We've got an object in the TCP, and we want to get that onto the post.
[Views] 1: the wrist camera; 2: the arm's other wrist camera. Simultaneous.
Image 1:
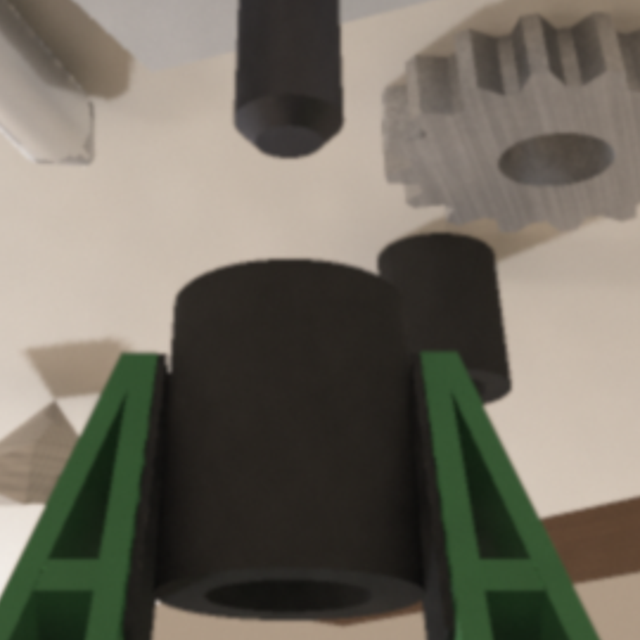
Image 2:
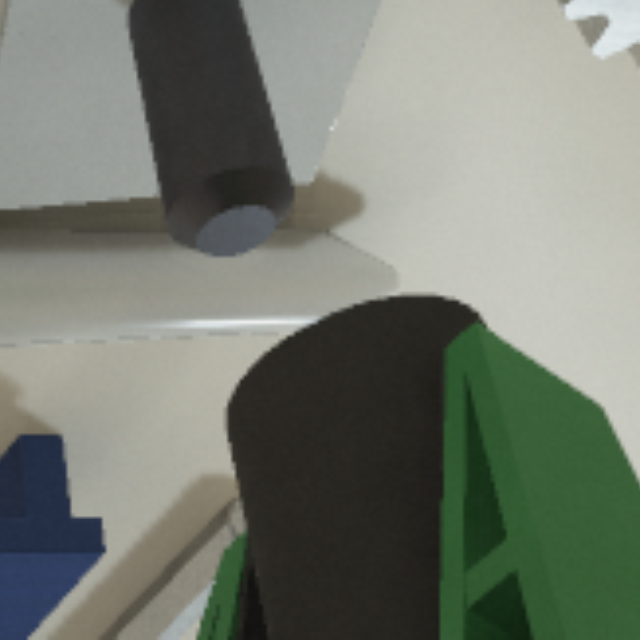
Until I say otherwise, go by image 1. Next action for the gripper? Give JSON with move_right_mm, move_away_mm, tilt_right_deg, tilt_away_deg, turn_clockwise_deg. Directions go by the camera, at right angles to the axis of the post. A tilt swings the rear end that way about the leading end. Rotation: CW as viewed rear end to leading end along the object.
{"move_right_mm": 0.0, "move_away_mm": -9.0, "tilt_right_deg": 0, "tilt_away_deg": 0, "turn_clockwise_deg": 0}
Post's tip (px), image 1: x=288, y=142
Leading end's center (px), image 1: x=289, y=303
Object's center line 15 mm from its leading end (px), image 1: x=289, y=501
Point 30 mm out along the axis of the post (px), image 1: x=288, y=541
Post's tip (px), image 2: x=236, y=231
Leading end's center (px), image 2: x=358, y=376
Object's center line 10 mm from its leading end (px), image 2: x=399, y=514
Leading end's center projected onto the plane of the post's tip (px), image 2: x=322, y=252
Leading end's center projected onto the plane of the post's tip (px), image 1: x=289, y=187
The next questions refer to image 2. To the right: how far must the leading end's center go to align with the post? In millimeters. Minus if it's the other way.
-6.0
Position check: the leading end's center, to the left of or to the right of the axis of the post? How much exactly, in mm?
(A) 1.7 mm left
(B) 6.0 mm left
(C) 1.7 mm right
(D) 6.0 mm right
D
